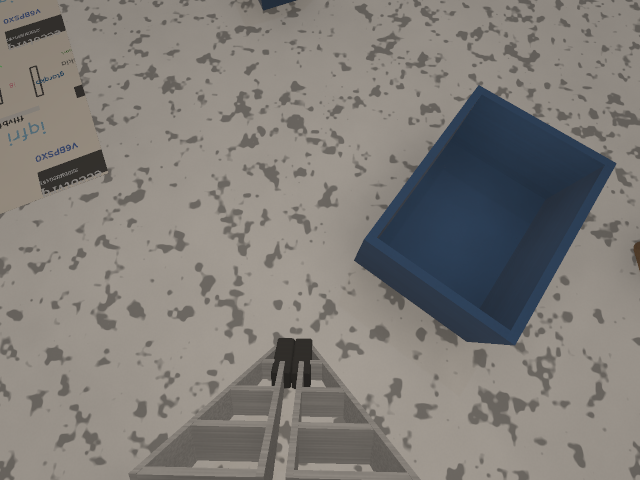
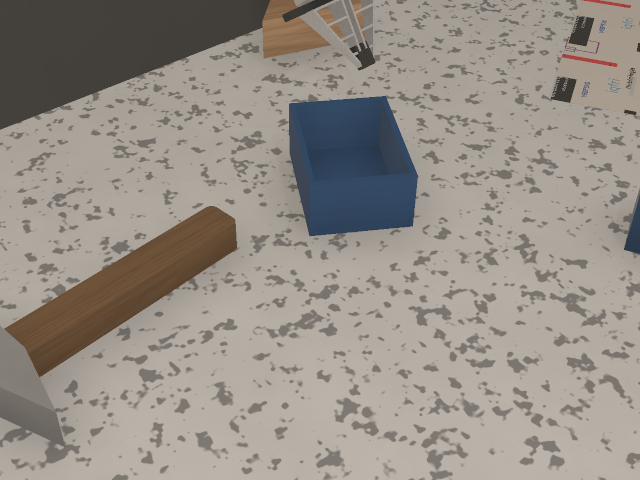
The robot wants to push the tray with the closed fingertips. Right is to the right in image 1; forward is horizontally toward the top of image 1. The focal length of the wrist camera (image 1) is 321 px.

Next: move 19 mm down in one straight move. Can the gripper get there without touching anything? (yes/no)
yes

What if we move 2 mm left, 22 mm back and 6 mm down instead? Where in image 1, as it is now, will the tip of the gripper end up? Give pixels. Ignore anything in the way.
(291, 401)

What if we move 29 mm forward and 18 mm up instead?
(293, 268)
